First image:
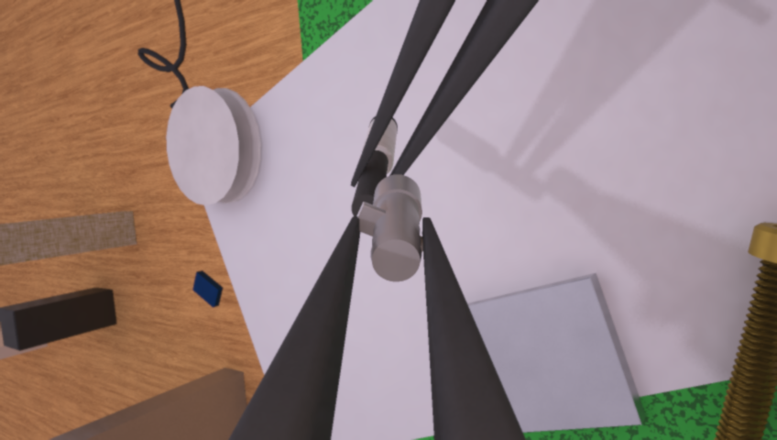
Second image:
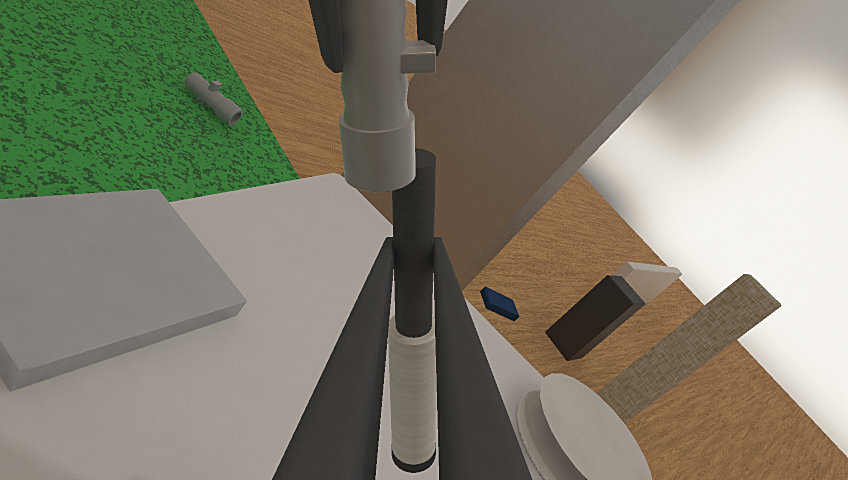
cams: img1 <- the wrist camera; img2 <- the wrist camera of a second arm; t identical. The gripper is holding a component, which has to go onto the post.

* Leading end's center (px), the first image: (397, 196)
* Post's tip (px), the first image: (366, 208)
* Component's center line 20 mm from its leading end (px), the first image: (397, 219)
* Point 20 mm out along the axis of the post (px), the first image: (361, 232)
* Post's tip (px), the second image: (413, 158)
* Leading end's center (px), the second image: (380, 175)
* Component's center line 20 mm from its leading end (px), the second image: (375, 93)
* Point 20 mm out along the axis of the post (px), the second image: (413, 79)
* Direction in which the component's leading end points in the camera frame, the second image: [0.01, 0.83, 0.56]
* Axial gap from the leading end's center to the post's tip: 0.3 mm
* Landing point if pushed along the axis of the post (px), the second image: (380, 176)
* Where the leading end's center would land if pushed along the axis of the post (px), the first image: (397, 195)
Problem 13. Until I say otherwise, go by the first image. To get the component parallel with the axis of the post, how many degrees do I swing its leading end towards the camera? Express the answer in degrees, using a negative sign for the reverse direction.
-0.8
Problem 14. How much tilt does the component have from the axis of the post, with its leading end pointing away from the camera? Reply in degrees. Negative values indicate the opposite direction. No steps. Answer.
-0.8
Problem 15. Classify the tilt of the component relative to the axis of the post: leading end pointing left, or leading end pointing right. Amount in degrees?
1.1 deg left
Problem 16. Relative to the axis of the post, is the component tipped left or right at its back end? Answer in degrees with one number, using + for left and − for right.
-1.1
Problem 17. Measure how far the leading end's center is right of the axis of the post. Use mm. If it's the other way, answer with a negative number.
10.5
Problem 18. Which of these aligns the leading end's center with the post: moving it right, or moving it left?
Left
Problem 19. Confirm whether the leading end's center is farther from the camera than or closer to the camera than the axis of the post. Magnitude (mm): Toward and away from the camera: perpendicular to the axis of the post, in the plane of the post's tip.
6.9 mm closer
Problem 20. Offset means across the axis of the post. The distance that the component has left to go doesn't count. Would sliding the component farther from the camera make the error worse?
No
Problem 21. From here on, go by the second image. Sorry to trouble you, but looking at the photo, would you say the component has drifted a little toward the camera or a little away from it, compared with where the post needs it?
toward
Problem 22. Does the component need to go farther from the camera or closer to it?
Farther from the camera, by 9.5 mm.
